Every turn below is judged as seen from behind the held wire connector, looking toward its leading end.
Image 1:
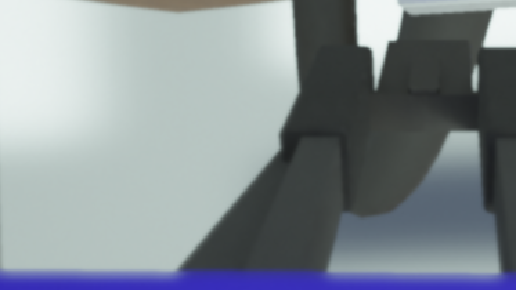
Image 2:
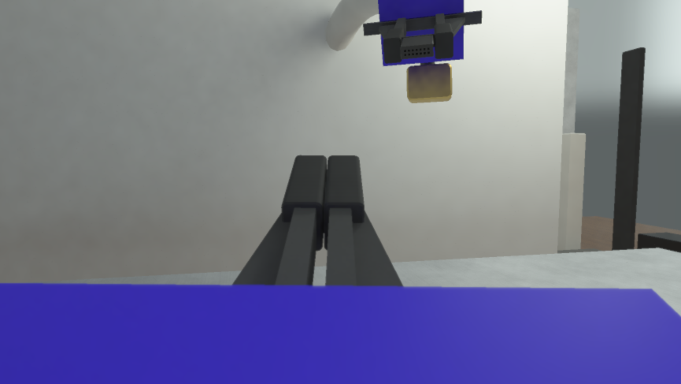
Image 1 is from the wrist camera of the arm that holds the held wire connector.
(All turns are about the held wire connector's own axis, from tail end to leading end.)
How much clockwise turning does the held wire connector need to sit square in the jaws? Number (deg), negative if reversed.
0
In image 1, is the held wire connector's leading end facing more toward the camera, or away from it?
Away
